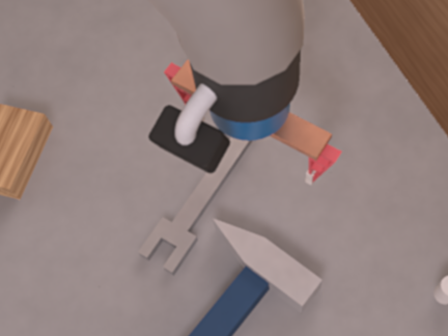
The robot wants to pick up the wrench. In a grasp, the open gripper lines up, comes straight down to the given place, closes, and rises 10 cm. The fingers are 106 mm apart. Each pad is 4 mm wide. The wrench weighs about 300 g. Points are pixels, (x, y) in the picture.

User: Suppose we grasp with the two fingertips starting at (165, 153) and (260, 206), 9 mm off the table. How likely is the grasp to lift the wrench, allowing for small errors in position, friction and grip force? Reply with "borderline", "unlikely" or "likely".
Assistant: borderline
